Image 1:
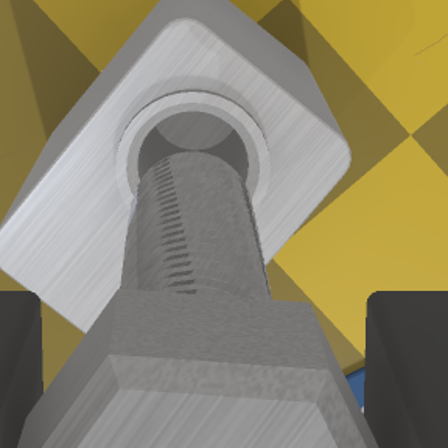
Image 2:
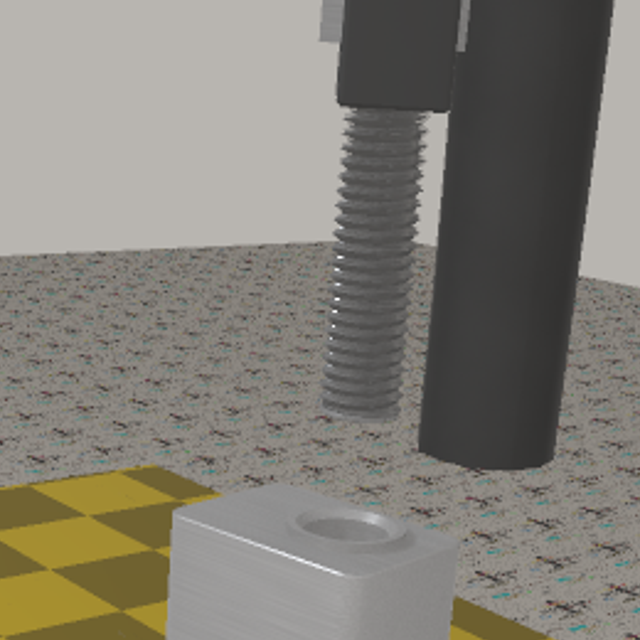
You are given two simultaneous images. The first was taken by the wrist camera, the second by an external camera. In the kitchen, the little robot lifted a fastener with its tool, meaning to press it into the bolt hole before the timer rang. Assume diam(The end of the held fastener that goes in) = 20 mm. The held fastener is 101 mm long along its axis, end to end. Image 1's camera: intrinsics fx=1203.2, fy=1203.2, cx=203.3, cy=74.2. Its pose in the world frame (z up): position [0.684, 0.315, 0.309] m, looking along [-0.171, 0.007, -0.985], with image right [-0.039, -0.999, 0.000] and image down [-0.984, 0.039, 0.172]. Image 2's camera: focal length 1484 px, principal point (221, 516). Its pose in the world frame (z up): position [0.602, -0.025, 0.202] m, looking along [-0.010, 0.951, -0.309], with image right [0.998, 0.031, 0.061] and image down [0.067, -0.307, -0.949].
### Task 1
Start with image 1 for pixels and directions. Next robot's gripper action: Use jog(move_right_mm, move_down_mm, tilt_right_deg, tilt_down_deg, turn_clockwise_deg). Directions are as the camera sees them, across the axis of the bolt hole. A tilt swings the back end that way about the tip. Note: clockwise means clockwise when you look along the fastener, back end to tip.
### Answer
jog(0.0, 0.5, -1, 0, 0)
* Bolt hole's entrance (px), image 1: (193, 168)
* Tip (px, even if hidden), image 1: (191, 207)
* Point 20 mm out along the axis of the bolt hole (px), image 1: (192, 197)
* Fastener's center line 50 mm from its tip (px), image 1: (195, 320)
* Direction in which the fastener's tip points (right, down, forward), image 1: [-0.02, -0.17, 0.99]
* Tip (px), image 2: (358, 413)
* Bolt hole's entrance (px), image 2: (346, 524)
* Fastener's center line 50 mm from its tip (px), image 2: (378, 200)
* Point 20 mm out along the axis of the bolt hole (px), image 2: (353, 445)
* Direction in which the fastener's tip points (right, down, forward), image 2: [-0.06, 0.94, 0.33]
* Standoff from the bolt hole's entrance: 2.79 cm
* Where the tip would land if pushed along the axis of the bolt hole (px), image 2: (348, 524)
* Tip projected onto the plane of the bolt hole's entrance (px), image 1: (193, 165)
